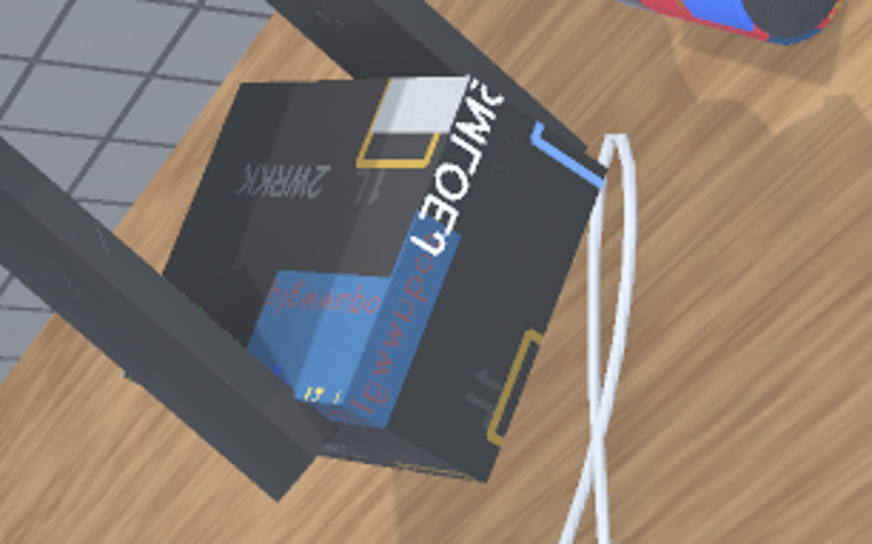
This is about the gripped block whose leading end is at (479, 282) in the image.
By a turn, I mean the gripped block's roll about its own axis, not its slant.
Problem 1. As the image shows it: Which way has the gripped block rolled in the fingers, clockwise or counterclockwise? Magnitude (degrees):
Counterclockwise, 24 degrees
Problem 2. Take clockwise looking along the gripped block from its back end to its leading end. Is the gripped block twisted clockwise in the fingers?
Yes
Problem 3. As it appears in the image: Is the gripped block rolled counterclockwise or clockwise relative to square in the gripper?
Counterclockwise
